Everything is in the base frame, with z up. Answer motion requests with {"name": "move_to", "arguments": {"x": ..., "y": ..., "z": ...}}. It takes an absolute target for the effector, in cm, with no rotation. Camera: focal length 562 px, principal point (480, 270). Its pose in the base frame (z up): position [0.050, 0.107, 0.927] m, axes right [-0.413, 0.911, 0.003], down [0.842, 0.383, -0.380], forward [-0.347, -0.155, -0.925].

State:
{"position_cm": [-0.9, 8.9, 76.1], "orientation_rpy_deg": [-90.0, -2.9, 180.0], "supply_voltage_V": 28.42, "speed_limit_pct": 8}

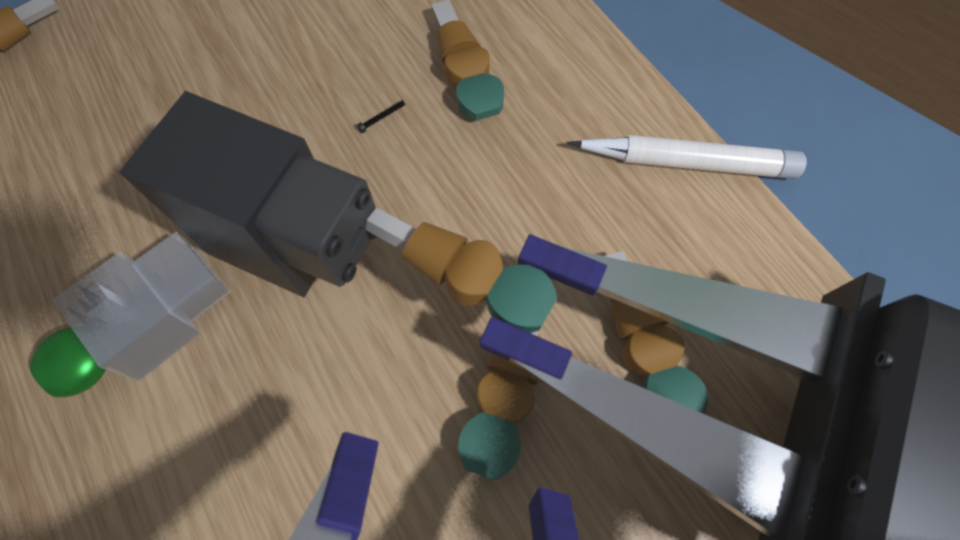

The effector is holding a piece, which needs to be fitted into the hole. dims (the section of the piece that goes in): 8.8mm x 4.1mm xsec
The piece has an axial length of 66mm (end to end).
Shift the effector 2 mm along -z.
{"name": "move_to", "arguments": {"x": -0.9, "y": 8.9, "z": 75.9}}
